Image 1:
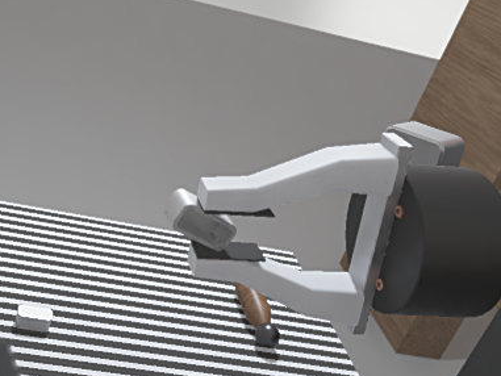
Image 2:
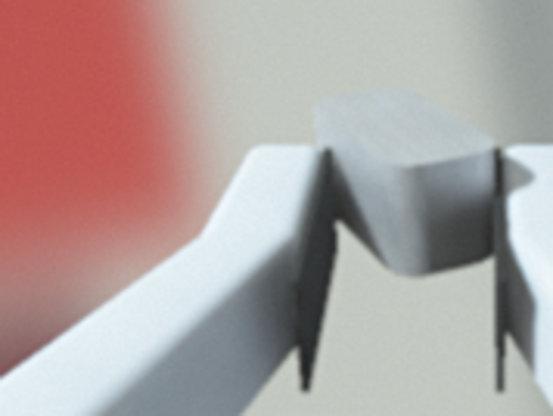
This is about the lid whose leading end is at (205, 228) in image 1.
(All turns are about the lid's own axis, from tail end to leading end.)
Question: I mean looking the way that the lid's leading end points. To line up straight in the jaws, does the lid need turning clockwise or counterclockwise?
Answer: Clockwise

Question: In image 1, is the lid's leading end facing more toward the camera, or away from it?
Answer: Toward

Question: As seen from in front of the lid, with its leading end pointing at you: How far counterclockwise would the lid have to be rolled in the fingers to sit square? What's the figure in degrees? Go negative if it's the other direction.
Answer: 27.0
